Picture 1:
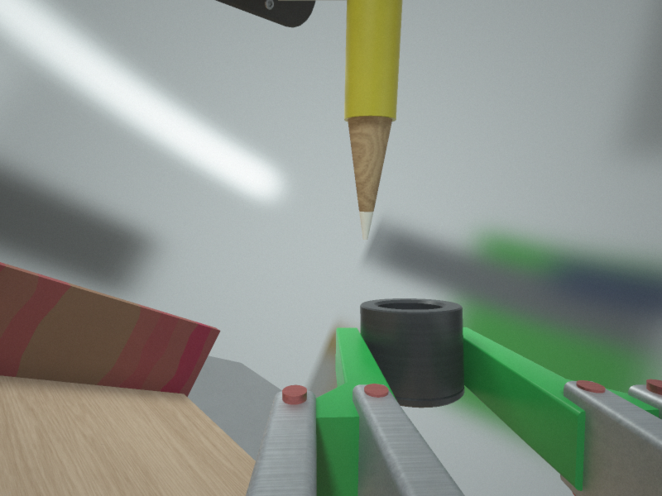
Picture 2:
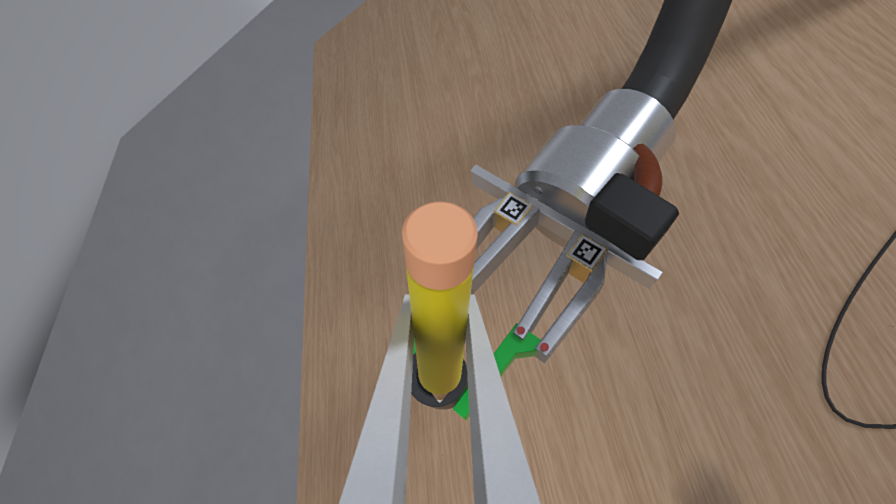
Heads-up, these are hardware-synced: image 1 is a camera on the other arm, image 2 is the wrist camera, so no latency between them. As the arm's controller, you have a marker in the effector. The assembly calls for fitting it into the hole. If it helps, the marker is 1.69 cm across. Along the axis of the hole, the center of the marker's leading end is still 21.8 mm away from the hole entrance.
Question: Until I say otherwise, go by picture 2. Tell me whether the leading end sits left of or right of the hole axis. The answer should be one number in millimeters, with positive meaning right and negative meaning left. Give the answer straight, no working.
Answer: 5.0
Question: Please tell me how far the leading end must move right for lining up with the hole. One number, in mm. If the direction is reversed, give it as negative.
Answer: -5.0
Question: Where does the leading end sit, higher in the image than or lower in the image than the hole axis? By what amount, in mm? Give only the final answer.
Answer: lower, 14.4 mm
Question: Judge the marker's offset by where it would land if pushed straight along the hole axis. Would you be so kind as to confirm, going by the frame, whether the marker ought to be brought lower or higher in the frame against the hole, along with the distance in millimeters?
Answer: Higher, 14.4 mm
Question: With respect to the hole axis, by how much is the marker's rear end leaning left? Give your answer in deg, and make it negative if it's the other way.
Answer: -8
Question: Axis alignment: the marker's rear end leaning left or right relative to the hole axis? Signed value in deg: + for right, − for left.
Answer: 8
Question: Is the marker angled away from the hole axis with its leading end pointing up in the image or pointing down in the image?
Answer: down
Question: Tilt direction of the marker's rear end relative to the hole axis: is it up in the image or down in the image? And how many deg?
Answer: up, 11 degrees
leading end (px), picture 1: (365, 239)
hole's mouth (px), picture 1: (409, 304)
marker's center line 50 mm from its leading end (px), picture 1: (371, 85)
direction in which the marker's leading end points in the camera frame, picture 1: [-0.02, 0.98, 0.21]
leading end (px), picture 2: (439, 400)
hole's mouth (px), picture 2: (436, 374)
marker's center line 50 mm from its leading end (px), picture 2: (439, 364)
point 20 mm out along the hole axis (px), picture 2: (430, 369)
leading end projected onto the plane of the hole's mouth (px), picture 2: (446, 403)
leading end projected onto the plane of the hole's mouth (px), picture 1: (366, 301)
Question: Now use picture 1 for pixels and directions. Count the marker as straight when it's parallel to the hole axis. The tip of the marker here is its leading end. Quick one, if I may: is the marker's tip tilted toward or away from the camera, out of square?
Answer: Away
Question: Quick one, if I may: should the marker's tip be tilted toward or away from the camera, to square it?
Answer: Toward
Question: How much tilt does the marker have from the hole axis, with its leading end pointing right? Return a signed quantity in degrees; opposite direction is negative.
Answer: -4
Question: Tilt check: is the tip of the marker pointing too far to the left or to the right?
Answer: left
